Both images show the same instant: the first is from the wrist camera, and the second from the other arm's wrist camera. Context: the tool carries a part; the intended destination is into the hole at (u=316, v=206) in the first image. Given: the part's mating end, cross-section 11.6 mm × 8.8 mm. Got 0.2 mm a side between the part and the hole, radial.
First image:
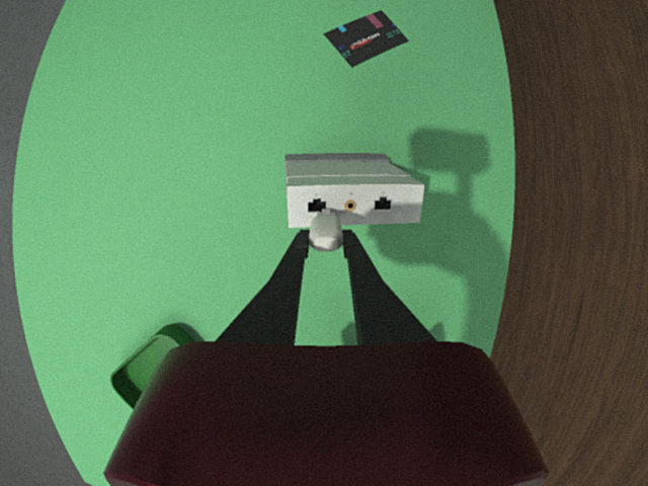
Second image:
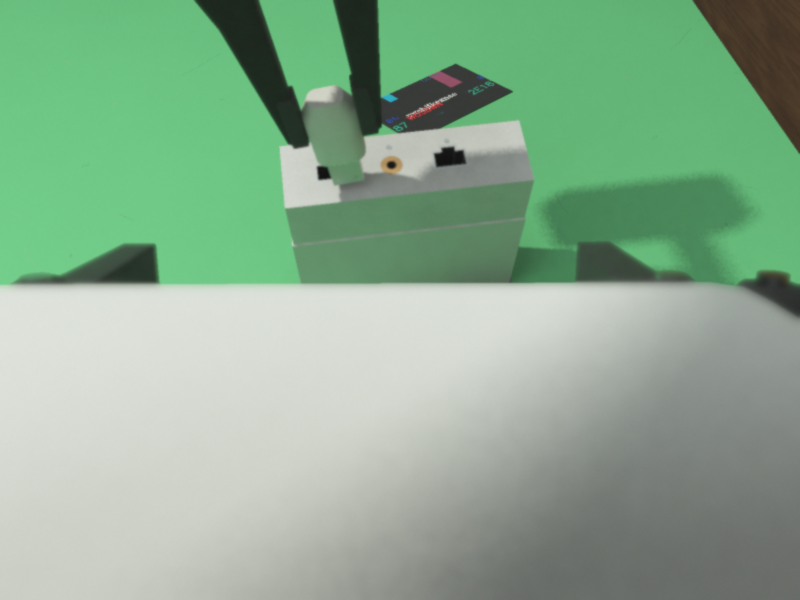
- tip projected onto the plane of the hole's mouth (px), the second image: (349, 182)
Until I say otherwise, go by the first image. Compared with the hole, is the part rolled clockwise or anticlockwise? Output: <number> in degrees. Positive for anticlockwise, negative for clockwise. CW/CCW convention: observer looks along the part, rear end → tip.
0
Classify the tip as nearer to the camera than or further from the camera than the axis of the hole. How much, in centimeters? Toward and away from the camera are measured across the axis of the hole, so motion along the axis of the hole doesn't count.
0.7 cm further
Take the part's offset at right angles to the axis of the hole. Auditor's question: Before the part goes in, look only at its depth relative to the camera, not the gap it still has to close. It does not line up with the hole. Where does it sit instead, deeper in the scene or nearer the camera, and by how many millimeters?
Deeper in the scene, 7 mm
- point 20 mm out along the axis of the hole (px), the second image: (328, 138)
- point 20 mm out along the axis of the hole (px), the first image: (319, 217)
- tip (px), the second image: (348, 176)
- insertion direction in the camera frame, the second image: [0.00, 0.45, 0.89]
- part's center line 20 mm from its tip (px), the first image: (326, 228)
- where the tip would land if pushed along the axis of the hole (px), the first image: (325, 214)
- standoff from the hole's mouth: 0.4 cm
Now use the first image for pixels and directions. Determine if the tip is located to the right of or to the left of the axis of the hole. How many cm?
0.4 cm right
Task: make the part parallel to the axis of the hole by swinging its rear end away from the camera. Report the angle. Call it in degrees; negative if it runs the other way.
+4
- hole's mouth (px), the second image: (332, 171)
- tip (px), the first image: (326, 217)
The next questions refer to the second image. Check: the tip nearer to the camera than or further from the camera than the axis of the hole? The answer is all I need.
nearer
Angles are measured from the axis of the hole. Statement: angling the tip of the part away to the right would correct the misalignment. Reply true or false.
false
